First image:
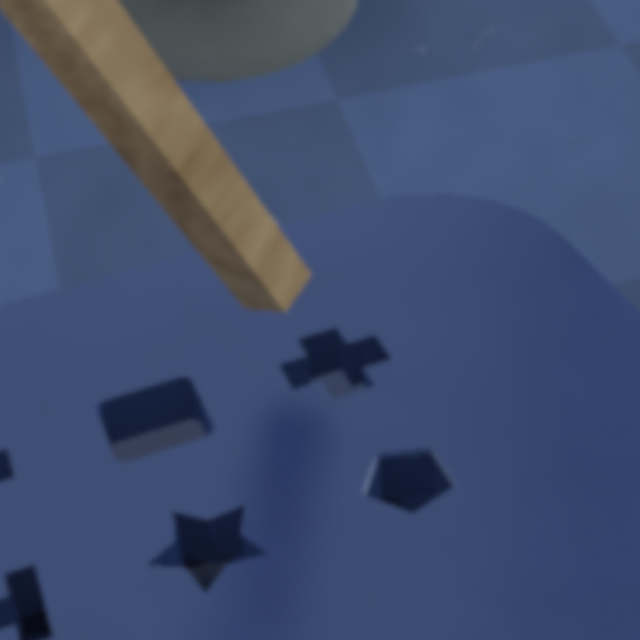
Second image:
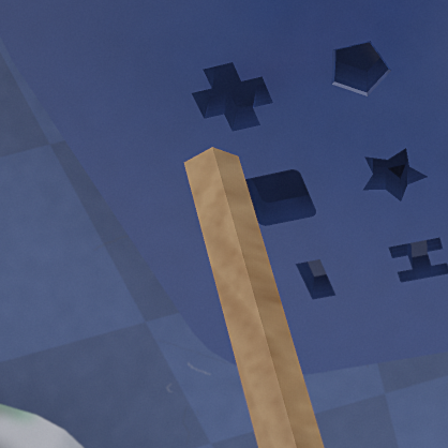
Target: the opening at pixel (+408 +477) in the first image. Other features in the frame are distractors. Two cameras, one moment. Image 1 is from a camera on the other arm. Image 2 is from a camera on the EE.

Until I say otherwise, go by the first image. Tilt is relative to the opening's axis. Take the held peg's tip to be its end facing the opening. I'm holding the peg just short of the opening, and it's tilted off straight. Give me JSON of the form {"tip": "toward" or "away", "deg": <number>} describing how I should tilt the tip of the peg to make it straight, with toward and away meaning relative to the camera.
{"tip": "toward", "deg": 19}
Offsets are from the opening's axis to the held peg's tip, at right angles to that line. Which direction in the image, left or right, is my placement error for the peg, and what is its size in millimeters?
Left, 11.0 mm
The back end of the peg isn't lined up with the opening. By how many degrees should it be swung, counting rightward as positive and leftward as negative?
+17°
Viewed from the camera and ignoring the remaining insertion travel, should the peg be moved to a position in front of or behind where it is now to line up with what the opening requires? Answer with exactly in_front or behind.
in_front
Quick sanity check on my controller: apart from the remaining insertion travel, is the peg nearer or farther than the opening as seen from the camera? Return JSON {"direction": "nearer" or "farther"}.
{"direction": "farther"}
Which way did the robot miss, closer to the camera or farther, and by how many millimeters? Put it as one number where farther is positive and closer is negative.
+21.4 mm
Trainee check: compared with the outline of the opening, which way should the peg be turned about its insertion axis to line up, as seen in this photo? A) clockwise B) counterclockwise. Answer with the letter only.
A
